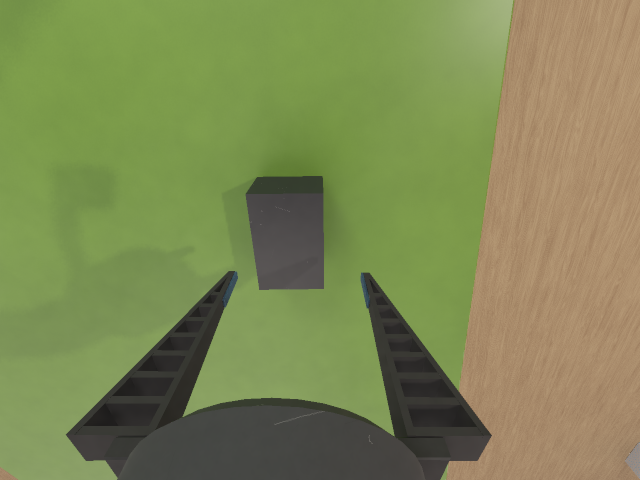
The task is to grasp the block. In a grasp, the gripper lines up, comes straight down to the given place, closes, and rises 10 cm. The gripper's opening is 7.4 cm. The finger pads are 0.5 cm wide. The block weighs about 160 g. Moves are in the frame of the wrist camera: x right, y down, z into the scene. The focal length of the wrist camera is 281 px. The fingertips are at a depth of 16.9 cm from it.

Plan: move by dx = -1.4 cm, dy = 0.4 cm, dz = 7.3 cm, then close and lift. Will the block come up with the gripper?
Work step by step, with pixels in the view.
Open fingertips: [246, 268] and [332, 269]
Their height above the table: 2.2 cm
Way in: clear.
The fingers overlap it by 2.0 cm from their tips.
Width at the pads: 5.2 cm
Once gripped, the pads press on it head-on.
Weight: about 160 g
Center of mass: [290, 233], 3.5 cm horizontally from the middle of where it's gripped
The pads can hold that.
Answer: Yes

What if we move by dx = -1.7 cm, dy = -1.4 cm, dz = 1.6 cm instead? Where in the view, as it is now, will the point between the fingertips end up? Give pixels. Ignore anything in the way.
[275, 250]

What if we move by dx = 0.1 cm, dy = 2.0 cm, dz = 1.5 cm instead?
[301, 303]

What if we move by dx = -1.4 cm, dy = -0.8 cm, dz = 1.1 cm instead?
[278, 260]

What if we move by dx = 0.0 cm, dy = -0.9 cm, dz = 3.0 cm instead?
[302, 256]
